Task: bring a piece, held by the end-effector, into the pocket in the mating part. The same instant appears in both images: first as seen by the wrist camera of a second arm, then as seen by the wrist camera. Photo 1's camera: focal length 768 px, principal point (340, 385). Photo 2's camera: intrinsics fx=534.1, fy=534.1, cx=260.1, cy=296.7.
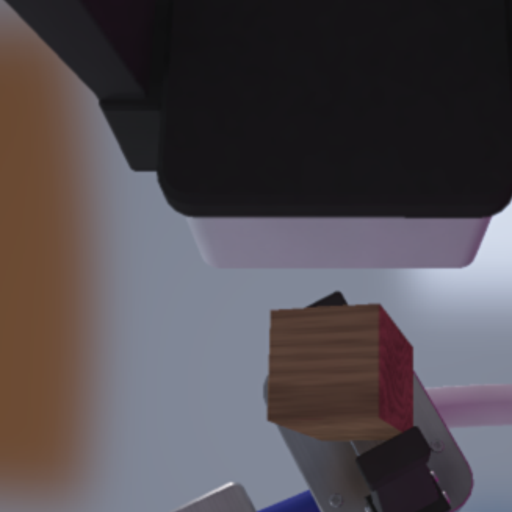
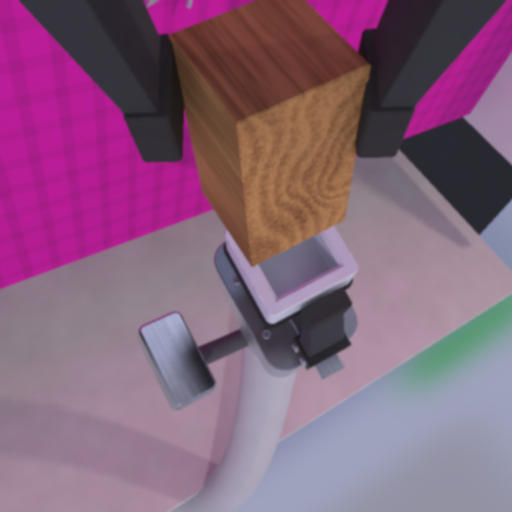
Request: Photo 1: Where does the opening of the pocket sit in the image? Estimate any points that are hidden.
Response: (338, 147)
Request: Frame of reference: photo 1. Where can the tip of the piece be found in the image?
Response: (322, 362)
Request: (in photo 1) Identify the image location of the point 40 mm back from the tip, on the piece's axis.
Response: (360, 389)
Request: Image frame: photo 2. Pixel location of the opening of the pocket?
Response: (291, 250)
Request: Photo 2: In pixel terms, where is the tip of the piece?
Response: (272, 206)
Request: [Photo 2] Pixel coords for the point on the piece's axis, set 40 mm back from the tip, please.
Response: (267, 88)
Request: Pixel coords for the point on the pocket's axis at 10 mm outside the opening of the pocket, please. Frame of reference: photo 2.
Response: (292, 242)
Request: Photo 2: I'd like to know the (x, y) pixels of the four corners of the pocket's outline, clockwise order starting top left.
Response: (243, 236), (304, 205), (339, 264), (277, 296)
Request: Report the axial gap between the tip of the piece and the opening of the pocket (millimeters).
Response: 72.7 mm
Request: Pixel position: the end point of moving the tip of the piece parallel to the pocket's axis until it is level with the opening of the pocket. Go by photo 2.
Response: (265, 273)
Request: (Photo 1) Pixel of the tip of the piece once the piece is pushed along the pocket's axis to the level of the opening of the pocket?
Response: (313, 227)
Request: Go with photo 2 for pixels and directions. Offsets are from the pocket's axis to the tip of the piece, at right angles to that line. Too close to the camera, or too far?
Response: Too close.
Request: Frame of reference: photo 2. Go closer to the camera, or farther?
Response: Farther.
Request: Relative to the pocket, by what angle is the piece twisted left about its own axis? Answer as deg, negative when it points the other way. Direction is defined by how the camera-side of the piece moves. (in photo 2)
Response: -1
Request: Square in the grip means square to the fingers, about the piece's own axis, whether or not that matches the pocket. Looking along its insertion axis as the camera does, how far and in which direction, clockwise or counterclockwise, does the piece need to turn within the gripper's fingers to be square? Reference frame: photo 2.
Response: It needs to turn 29° clockwise in the fingers.
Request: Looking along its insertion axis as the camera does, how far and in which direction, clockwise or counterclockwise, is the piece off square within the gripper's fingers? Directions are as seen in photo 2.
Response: It's 29° counterclockwise off square in the fingers.
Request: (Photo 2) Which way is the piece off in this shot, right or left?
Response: It's off to the left.
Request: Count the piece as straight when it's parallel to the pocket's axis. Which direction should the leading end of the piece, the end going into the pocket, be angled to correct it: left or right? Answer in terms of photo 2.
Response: left
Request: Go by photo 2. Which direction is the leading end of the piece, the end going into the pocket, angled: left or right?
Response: right
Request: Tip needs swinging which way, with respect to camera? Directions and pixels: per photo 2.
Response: Away from the camera.
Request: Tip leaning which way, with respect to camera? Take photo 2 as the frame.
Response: Toward the camera.
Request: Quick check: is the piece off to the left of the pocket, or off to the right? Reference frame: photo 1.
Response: It's off to the left.
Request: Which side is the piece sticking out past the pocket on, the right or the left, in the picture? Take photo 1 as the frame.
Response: left
